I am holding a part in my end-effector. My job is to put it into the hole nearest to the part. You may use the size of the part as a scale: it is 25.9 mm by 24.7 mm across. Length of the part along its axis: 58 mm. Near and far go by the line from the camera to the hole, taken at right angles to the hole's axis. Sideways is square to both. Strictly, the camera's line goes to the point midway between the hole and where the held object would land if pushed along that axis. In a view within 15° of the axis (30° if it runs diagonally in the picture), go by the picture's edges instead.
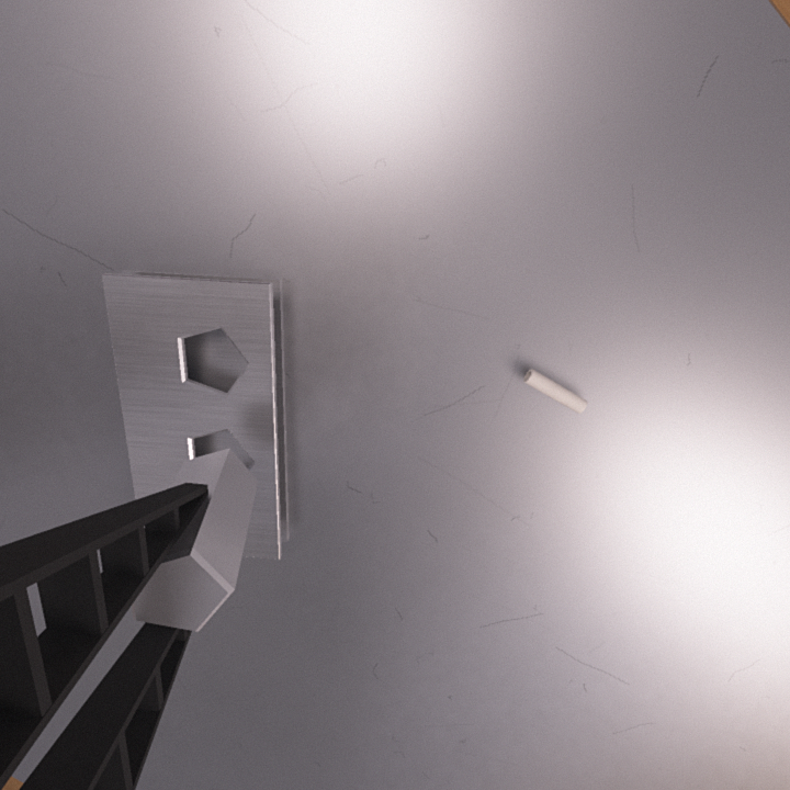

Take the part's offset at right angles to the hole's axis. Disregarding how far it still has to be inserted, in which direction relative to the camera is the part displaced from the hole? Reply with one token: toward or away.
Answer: toward
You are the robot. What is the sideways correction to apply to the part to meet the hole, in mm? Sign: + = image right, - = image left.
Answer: -4.7 mm
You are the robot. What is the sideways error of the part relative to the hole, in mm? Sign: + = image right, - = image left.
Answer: +4.7 mm
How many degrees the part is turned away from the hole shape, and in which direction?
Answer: 1.8° clockwise
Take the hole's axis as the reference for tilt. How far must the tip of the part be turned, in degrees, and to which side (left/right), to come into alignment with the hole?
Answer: 9.3 degrees, right
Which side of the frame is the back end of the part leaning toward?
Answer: Right
